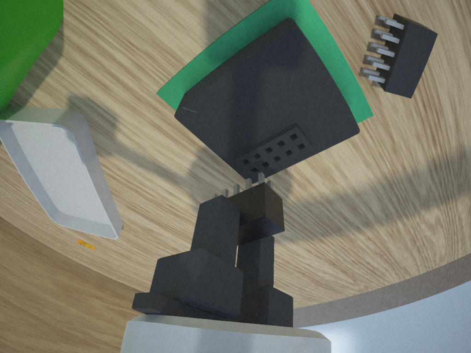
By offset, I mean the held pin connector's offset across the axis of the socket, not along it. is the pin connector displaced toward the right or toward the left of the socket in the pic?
toward the left

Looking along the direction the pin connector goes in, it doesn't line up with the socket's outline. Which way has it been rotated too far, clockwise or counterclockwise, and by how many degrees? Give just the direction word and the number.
clockwise 2

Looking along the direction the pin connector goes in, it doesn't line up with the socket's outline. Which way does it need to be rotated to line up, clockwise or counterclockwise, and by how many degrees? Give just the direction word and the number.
counterclockwise 2

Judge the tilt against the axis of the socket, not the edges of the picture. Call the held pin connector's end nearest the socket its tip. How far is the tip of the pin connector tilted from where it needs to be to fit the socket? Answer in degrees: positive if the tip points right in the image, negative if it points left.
-2°

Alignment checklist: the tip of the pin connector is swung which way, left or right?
left

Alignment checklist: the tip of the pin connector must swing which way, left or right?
right

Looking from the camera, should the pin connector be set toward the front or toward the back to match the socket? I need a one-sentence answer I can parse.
It should be set toward the front.

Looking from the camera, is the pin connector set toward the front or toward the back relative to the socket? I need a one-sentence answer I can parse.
It is set toward the back.
